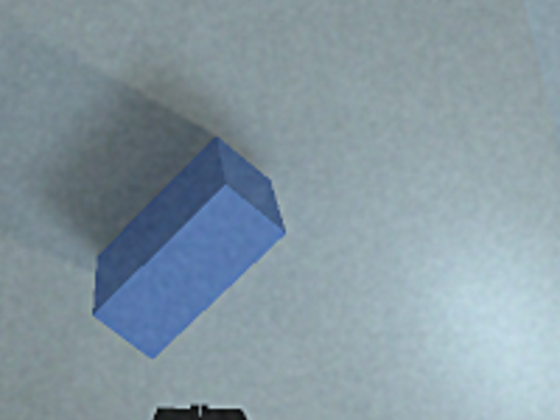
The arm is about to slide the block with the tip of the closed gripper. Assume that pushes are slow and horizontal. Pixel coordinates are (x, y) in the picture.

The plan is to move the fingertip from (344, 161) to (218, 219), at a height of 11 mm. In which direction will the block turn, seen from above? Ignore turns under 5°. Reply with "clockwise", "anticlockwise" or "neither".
neither
